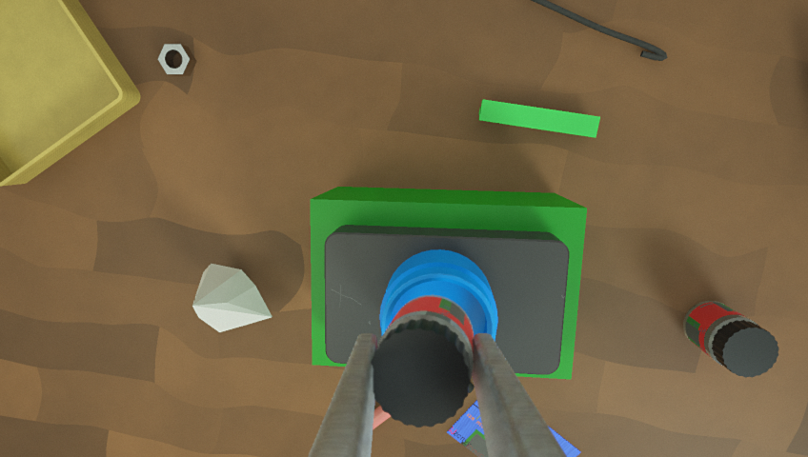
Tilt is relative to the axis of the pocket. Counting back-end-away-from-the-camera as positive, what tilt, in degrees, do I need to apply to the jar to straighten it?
6 degrees
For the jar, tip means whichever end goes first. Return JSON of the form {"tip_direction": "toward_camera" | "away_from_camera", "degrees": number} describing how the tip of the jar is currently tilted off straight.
{"tip_direction": "away_from_camera", "degrees": 6}
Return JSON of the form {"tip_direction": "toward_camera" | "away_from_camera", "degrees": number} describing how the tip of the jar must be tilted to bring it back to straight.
{"tip_direction": "toward_camera", "degrees": 6}
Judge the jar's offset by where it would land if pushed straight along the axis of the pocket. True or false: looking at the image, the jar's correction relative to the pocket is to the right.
True
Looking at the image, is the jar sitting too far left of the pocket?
Yes
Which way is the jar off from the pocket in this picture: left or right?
left
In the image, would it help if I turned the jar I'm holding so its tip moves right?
No
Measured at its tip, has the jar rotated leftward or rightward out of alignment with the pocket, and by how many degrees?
Rightward, 4°
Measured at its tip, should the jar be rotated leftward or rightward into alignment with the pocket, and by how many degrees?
Leftward, 4°
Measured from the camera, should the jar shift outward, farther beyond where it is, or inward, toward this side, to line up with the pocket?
Outward
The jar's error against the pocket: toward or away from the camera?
Toward
